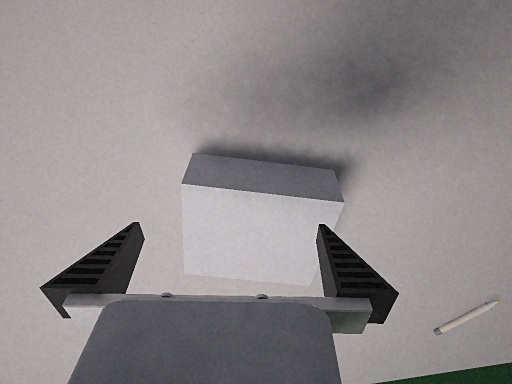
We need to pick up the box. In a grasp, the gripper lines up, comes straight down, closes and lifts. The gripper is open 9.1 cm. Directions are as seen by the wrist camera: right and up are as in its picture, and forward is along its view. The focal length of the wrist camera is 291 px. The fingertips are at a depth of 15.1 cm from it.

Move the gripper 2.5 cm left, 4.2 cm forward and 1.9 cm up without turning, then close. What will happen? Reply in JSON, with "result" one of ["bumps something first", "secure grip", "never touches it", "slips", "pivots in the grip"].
{"result": "never touches it"}

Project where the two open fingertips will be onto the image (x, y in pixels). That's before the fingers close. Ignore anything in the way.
[128, 193] and [265, 194]

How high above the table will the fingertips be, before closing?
4.4 cm

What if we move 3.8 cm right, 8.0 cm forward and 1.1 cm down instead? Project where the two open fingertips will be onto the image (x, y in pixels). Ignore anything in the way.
[229, 231] and [344, 232]

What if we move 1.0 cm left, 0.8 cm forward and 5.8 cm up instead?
[130, 122] and [296, 123]

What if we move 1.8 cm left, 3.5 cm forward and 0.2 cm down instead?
[135, 227] and [277, 228]

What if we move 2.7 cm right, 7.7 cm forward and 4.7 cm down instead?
[214, 277] and [331, 279]

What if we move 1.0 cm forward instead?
[149, 228] and [313, 230]

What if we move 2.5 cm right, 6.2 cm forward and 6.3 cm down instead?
[209, 305] and [333, 307]

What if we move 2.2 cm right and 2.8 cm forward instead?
[194, 224] and [342, 226]
